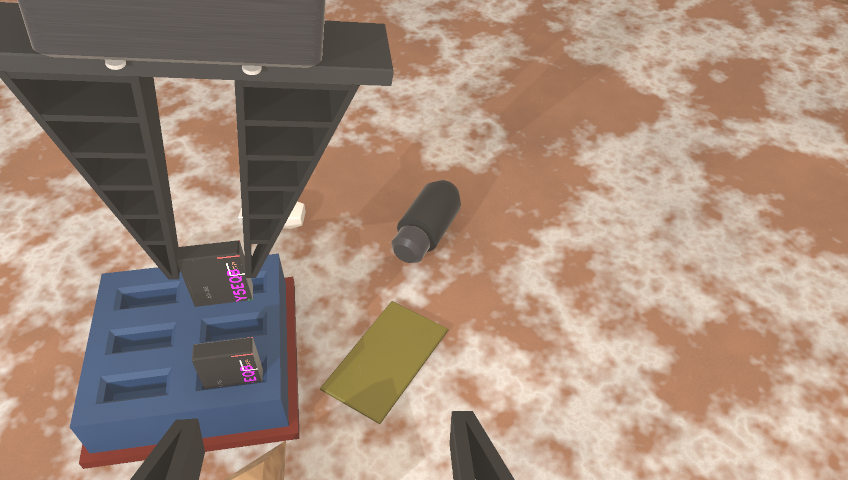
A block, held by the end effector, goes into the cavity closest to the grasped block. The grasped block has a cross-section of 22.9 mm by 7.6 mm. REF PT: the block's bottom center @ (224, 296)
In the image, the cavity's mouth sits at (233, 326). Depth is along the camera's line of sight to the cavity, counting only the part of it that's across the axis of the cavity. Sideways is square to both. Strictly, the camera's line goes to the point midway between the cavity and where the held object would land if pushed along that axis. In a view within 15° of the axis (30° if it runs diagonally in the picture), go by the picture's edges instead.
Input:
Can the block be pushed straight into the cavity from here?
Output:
Yes. It's lined up and straight, so slide it straight in.

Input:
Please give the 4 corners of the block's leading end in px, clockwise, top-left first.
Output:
(197, 294), (251, 287), (251, 299), (196, 306)

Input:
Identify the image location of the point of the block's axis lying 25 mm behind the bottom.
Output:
(210, 256)

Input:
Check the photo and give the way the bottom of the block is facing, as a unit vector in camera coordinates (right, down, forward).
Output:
[0.01, 0.68, 0.73]

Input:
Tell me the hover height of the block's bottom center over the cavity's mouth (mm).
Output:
20.6 mm

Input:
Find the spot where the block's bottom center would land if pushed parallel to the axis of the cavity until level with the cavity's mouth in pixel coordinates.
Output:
(234, 326)

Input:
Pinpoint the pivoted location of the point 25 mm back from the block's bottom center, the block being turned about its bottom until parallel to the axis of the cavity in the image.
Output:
(210, 256)
